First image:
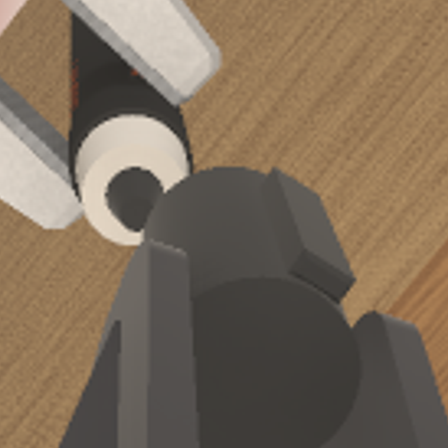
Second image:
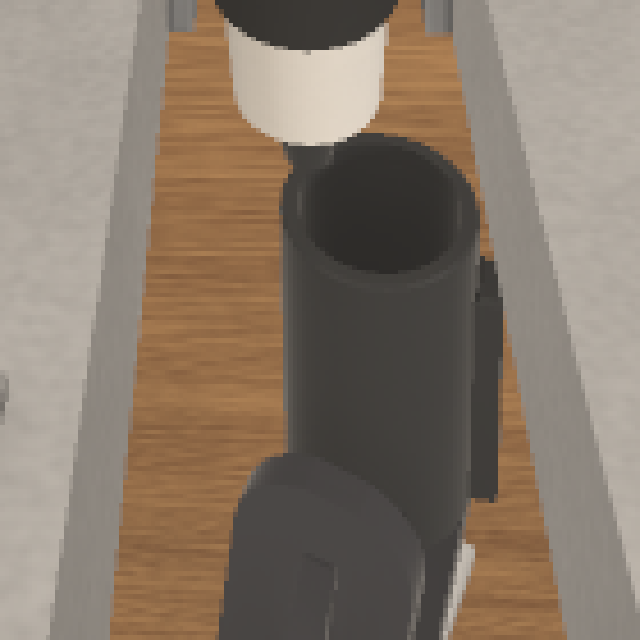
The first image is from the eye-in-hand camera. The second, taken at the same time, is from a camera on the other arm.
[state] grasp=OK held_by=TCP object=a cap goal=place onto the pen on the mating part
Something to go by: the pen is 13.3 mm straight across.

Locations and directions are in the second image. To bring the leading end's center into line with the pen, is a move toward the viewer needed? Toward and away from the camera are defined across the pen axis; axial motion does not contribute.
yes
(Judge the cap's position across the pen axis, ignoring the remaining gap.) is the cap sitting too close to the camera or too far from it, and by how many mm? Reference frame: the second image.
too far from the camera, 6.4 mm
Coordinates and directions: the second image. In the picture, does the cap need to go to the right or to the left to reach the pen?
It needs to go to the left.
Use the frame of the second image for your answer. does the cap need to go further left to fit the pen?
yes
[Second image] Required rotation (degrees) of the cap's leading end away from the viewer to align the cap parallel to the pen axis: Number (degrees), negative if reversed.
-0.7
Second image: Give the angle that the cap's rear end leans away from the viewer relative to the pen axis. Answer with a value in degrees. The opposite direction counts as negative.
-0.7
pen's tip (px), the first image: [136, 214]
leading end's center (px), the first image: [227, 247]
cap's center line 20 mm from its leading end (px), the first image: [243, 320]
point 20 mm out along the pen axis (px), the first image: [144, 278]
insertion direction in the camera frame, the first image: [-0.02, -0.33, 0.94]
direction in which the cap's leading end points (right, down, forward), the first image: [-0.01, -0.32, 0.95]
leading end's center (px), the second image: [379, 205]
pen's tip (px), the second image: [308, 152]
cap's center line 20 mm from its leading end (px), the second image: [378, 371]
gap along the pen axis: 12.5 mm
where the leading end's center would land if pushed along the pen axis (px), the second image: [378, 96]
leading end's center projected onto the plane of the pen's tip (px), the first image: [216, 209]
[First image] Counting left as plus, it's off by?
-8.6 mm
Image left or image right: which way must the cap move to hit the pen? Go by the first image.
Image left
